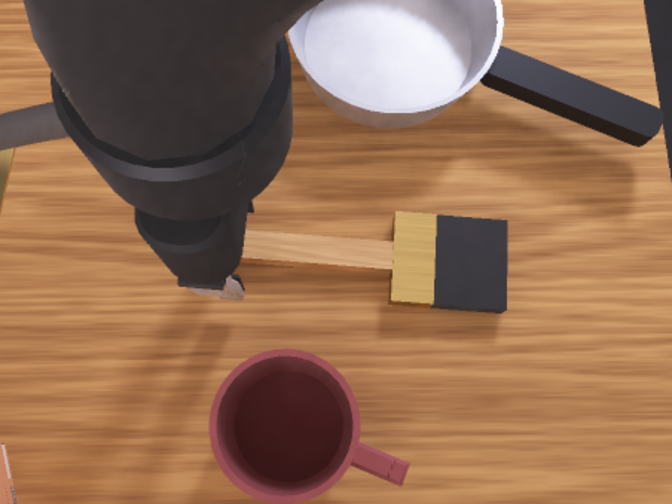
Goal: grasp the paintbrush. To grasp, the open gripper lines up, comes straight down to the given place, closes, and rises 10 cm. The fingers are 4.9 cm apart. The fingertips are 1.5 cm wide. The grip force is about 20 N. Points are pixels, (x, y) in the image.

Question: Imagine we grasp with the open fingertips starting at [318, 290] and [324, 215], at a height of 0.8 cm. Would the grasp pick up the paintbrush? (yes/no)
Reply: yes
